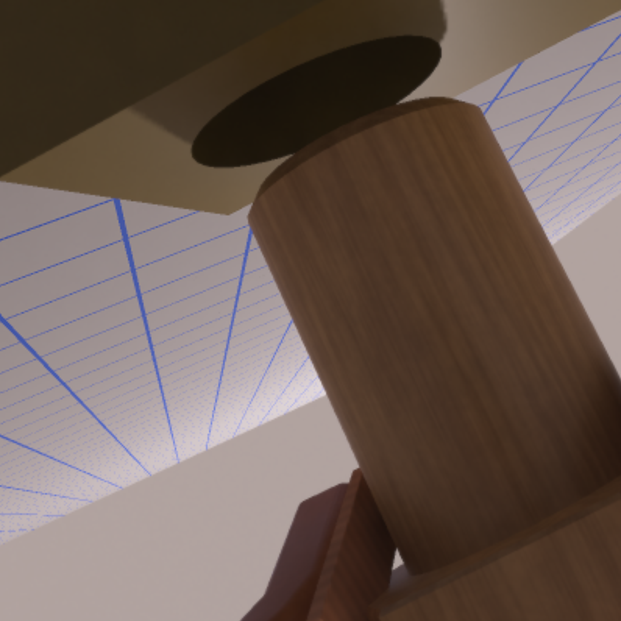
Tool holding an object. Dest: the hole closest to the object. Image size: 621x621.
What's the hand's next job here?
Shift the object 2 mm left and 4 mm toward the camera. Then guide it straight in.

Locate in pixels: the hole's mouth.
(320,105)

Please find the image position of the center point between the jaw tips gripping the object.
(510,434)

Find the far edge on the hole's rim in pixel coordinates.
(336,137)

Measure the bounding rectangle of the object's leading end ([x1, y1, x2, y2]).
[257, 96, 458, 206]

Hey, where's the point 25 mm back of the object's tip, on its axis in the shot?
(460,359)

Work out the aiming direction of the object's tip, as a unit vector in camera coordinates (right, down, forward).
[-0.45, -0.87, 0.20]

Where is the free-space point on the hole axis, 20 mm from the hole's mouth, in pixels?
(398,274)

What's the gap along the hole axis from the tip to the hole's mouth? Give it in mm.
6 mm

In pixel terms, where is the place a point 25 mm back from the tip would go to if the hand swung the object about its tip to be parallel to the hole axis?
(456,361)

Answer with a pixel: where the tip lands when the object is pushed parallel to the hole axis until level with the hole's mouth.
(340,109)

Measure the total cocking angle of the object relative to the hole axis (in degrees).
2 degrees
